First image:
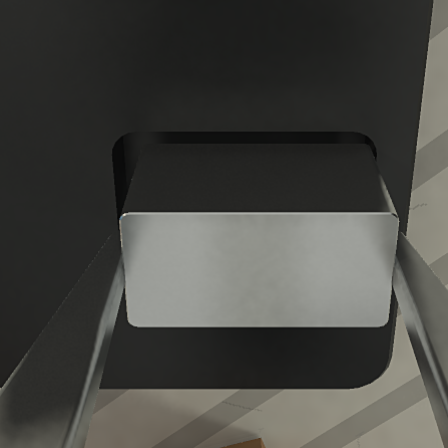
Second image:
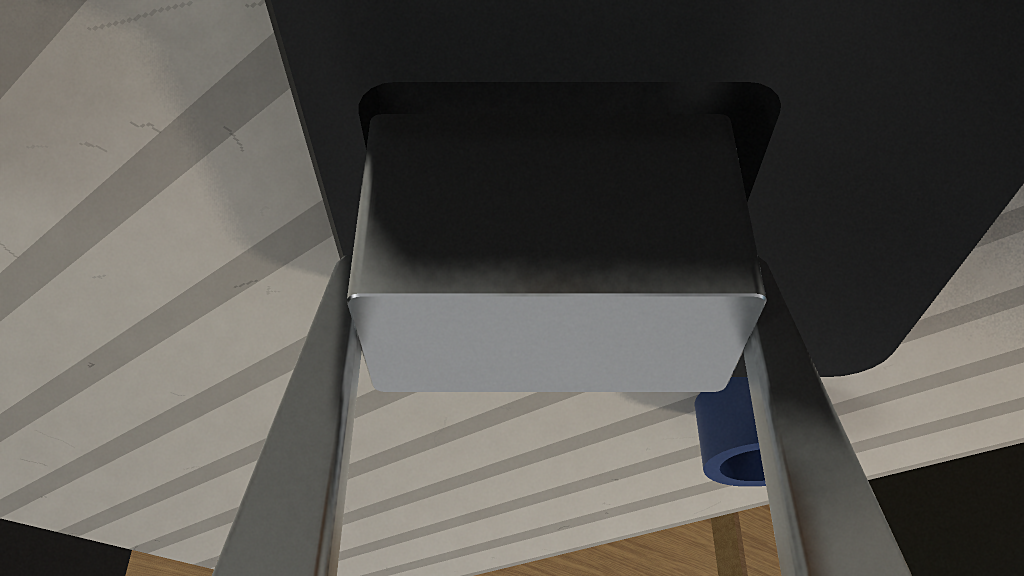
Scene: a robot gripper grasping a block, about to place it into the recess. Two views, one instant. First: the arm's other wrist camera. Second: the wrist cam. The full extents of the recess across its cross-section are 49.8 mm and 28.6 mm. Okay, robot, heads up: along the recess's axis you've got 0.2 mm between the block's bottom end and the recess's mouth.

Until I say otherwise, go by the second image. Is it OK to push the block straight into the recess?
Yes. It's lined up and straight, so slide it straight in.
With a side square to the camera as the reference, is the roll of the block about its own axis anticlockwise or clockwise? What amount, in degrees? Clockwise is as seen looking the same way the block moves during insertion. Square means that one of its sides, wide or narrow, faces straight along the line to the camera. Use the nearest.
Clockwise, 3°
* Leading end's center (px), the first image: [255, 194]
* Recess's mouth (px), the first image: [244, 199]
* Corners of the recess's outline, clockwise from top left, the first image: [109, 131], [378, 131], [367, 261], [121, 261]
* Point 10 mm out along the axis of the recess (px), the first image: [244, 226]
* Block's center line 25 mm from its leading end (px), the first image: [258, 270]
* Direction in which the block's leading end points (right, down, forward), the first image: [0.00, -0.42, 0.91]
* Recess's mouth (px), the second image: [565, 167]
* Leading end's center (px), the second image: [547, 174]
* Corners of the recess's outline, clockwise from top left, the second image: [352, 82], [791, 82], [735, 235], [384, 235]
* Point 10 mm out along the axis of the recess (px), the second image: [567, 229]
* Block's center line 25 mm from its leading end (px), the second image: [552, 343]
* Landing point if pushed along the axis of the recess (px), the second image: [547, 173]
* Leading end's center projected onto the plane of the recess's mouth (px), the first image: [255, 194]
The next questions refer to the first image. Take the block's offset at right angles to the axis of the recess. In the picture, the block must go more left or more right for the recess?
More left
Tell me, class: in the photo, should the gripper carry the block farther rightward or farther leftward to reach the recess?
It should carry it farther leftward.
